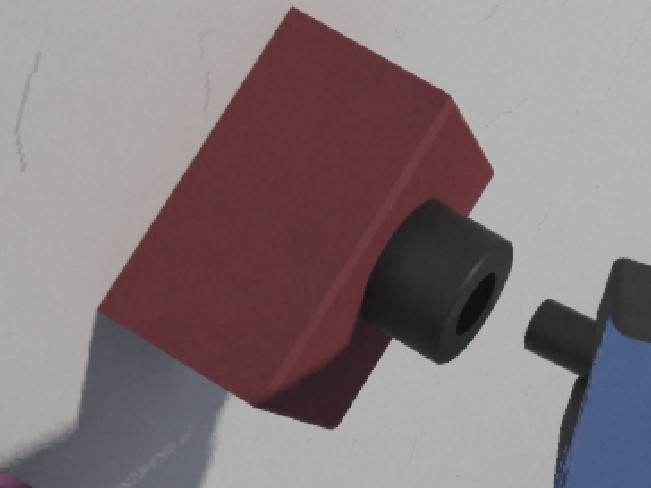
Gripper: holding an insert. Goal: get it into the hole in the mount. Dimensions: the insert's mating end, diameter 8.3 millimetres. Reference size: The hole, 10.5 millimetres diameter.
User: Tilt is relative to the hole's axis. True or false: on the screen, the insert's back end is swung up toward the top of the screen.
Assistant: True

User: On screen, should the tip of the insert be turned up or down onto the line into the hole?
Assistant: up

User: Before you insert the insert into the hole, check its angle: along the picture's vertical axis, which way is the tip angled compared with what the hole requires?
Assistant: Down

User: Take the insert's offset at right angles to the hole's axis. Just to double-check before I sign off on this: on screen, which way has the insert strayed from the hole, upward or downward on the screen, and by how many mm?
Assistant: Upward, 2.1 mm

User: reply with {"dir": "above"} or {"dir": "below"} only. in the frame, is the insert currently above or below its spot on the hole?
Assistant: {"dir": "above"}

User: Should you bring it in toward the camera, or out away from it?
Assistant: In toward the camera

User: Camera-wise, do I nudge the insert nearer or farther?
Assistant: nearer

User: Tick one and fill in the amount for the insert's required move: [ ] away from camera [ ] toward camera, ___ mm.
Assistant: Toward camera, 2.3 mm

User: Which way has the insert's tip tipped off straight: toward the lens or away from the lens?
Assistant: Away from the lens, by 7°.

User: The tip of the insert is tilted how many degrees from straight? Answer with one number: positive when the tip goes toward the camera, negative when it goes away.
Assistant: -7°
